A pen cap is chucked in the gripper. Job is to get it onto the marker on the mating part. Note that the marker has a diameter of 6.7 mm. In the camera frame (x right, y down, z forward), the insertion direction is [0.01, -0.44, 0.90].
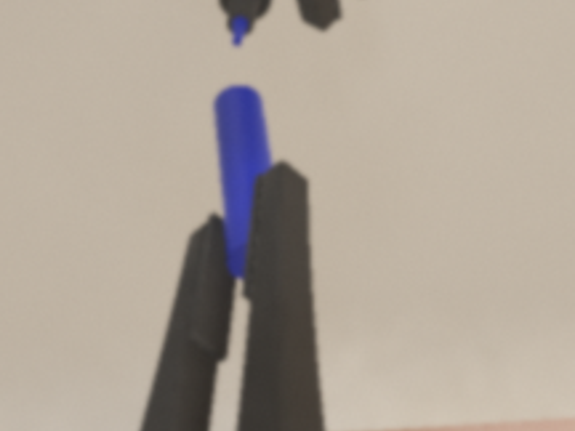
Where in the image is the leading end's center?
(237, 103)

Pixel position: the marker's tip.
(237, 42)

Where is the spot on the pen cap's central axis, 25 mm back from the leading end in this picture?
(248, 189)

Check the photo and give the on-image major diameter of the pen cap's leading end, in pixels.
50 px

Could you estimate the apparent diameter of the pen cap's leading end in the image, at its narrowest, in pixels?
39 px

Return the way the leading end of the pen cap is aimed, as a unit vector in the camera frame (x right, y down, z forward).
[-0.14, -0.55, 0.82]

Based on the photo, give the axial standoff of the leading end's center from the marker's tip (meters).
0.0114 m

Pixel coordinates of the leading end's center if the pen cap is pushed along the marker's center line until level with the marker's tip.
(242, 76)

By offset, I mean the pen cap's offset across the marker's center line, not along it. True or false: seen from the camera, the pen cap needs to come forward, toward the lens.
True

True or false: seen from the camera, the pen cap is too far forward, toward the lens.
False

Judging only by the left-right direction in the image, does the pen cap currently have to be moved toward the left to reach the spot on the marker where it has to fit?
Yes

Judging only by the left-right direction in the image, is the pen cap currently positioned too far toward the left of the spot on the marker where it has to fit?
No

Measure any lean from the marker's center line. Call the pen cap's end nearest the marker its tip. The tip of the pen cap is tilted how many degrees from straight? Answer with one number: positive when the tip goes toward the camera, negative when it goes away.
+6°

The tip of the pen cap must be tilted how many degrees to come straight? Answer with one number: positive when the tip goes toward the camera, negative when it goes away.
-6°

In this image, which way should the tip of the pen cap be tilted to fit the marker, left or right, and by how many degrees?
Right, 10 degrees
